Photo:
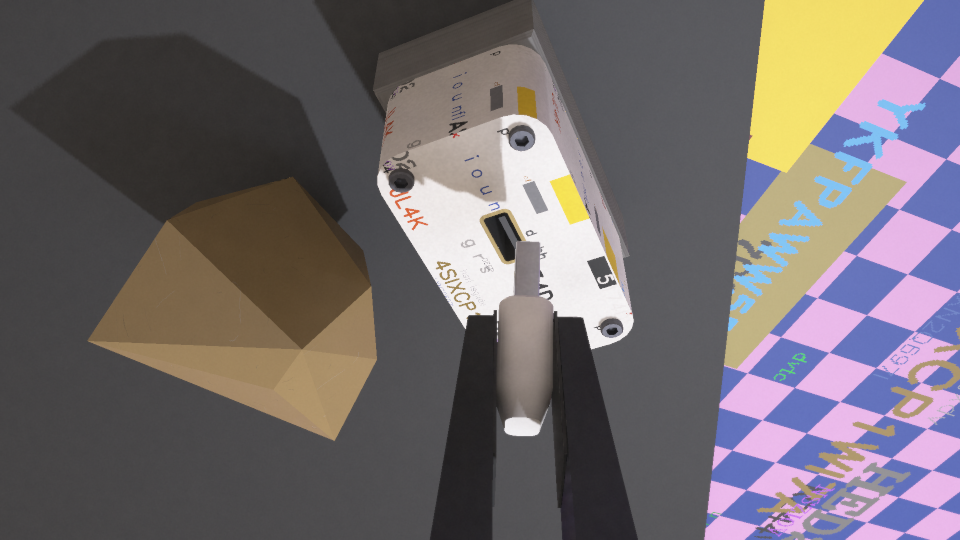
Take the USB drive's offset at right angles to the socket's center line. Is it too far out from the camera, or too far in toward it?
Too far in toward the camera, 7 mm.
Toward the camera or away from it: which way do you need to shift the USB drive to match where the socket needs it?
Away
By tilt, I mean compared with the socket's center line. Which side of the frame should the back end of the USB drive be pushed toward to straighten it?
Right
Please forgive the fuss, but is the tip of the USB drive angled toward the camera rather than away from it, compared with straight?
Yes
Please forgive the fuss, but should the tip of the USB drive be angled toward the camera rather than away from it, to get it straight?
No
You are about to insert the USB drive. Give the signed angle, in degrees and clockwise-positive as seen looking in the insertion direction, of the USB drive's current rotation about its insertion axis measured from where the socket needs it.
+23.7°
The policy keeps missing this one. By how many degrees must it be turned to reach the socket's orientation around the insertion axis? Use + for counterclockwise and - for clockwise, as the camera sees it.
23.7°
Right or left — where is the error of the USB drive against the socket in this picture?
Right
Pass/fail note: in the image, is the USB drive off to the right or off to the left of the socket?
Off to the right
